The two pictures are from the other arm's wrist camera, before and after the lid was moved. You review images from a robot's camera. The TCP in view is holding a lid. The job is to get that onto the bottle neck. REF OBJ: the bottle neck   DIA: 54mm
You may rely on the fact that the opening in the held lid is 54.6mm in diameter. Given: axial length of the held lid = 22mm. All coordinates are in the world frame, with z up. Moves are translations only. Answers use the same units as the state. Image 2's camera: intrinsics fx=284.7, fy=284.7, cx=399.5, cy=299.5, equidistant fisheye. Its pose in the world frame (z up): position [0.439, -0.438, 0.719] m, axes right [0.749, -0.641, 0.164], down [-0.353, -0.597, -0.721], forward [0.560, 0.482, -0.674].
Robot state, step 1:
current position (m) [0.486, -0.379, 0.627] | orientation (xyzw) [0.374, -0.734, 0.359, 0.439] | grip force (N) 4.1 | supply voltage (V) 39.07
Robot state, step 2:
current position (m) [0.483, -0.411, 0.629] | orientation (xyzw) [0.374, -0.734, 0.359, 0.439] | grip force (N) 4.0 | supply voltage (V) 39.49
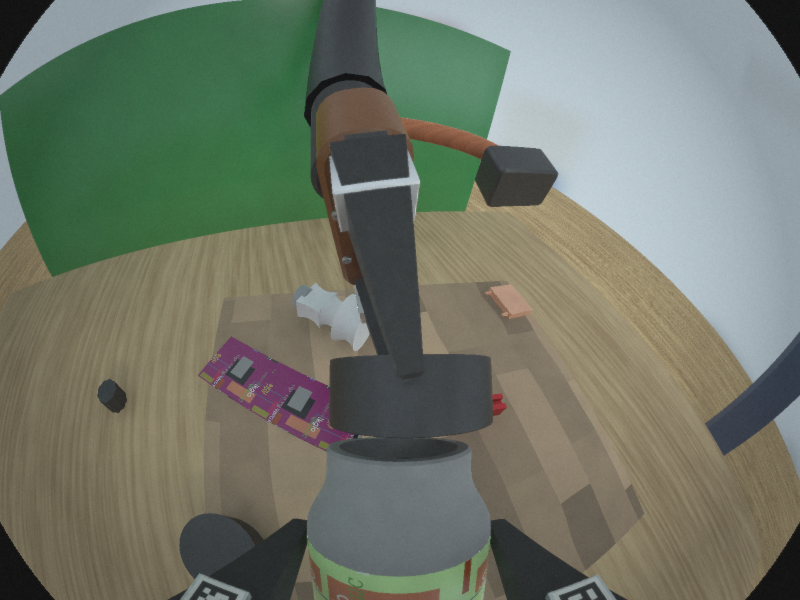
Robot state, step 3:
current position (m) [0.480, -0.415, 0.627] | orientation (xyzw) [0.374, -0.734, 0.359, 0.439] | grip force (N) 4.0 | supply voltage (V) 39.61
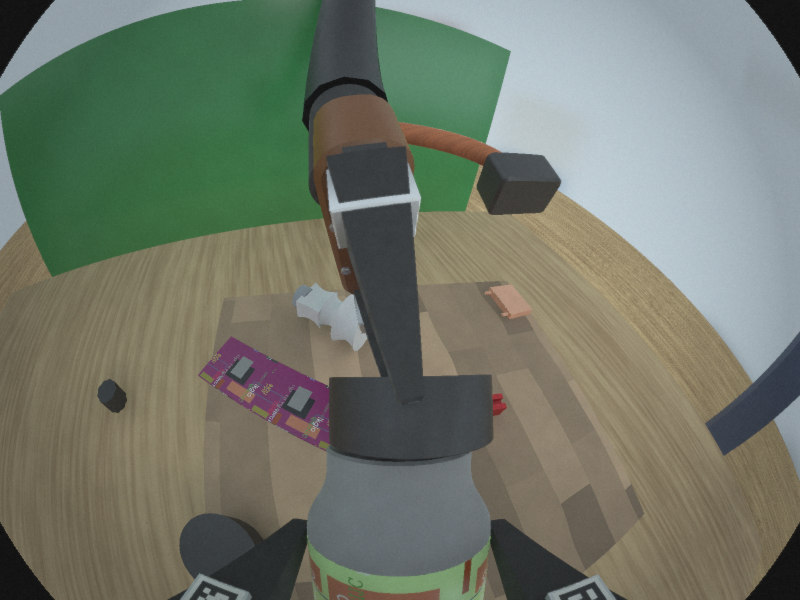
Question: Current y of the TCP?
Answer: -0.415
